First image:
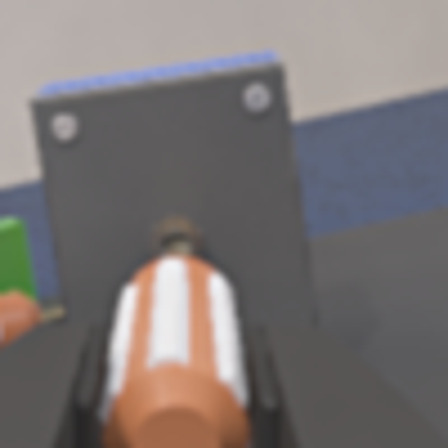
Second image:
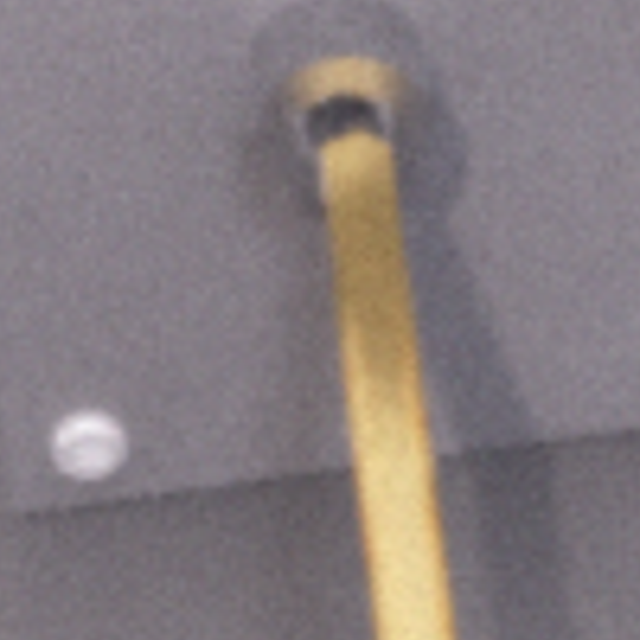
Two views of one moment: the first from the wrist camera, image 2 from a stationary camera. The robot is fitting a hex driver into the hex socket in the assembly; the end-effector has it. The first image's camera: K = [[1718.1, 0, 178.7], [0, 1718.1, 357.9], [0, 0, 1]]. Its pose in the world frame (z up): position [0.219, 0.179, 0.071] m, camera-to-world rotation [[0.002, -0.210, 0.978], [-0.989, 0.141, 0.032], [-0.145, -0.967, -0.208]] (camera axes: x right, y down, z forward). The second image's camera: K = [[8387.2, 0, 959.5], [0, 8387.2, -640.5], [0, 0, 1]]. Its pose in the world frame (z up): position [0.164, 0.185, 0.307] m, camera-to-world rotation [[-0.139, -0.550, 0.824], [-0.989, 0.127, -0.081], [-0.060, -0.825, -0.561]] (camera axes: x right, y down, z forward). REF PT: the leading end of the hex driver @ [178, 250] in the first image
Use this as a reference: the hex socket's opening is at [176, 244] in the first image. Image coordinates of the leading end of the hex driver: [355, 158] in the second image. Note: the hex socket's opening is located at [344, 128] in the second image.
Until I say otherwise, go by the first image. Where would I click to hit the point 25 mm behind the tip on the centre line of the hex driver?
[178, 274]
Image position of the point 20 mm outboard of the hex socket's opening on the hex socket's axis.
[175, 262]
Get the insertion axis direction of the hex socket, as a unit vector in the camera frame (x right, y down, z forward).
[0.00, -0.21, 0.98]
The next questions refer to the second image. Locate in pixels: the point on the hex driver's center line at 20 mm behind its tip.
[386, 408]
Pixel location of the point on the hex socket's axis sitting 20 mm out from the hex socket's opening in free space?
[375, 376]
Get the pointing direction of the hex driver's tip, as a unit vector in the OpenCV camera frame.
[-0.14, -0.55, 0.82]
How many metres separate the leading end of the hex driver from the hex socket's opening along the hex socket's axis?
0.0015 m
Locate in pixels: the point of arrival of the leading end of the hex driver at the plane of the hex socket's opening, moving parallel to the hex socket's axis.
[353, 140]
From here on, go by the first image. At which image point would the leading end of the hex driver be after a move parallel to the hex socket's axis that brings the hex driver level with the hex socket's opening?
[178, 249]
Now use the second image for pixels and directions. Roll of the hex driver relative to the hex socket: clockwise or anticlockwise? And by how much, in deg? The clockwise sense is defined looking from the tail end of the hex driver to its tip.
9° clockwise
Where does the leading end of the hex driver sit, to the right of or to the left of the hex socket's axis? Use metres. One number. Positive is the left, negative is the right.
-0.0004
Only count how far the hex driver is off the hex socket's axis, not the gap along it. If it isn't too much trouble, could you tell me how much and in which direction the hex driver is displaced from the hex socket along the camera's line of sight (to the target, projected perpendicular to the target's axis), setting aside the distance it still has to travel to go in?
0.9 mm away from the camera
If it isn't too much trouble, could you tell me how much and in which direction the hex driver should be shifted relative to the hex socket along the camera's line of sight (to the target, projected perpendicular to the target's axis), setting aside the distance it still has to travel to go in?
0.9 mm toward the camera
